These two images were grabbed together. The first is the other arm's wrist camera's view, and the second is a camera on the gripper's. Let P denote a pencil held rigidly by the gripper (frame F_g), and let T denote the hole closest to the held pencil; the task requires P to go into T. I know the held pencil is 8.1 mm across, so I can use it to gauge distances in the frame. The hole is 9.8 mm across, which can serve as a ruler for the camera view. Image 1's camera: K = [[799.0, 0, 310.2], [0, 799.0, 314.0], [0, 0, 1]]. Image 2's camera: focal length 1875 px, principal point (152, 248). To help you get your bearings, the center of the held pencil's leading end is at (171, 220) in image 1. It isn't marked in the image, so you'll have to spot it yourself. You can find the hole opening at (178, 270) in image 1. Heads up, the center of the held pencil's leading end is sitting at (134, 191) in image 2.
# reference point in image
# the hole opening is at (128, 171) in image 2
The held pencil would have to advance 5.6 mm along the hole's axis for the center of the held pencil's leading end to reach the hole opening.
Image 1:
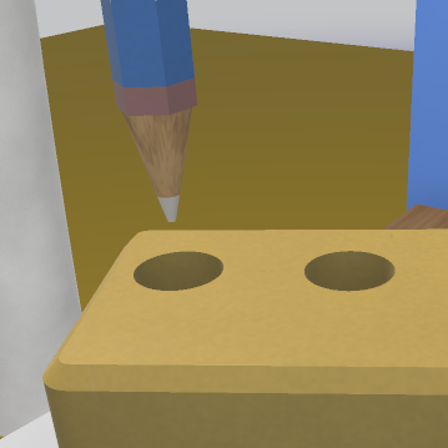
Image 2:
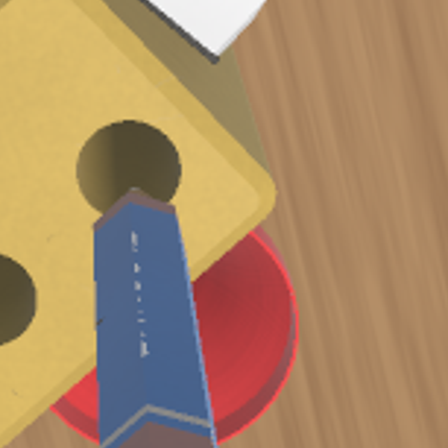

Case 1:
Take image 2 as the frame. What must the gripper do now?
It's lined up and straight, so push it straight in.
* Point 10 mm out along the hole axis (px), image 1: (167, 182)
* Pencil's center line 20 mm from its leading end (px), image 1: (146, 22)
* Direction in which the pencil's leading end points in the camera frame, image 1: [0.04, 0.88, 0.48]
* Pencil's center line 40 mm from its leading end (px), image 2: (152, 369)
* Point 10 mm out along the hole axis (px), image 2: (131, 205)
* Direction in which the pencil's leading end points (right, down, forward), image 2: [-0.04, -0.34, 0.94]
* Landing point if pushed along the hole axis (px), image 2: (133, 172)
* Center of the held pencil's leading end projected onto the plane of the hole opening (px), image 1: (177, 268)
